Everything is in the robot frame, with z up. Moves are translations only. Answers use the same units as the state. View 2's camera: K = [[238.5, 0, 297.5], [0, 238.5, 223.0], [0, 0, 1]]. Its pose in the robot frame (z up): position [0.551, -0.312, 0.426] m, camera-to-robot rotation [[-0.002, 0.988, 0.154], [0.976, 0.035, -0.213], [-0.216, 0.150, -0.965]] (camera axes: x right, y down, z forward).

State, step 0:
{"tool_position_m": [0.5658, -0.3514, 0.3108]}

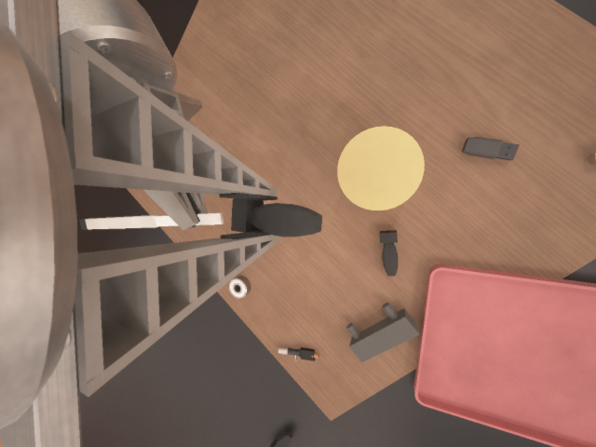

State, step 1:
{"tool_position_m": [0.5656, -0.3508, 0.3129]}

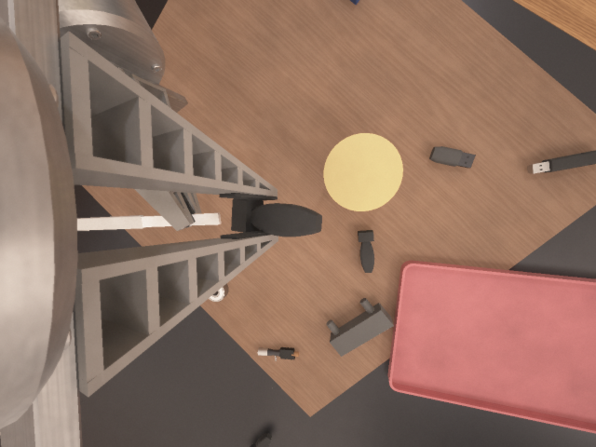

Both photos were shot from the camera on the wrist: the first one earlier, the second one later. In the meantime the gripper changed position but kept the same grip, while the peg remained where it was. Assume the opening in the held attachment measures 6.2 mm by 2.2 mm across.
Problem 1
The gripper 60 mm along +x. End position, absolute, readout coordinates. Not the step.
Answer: [0.6256, -0.3508, 0.3129]
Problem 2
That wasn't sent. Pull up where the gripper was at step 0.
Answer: [0.5658, -0.3514, 0.3108]
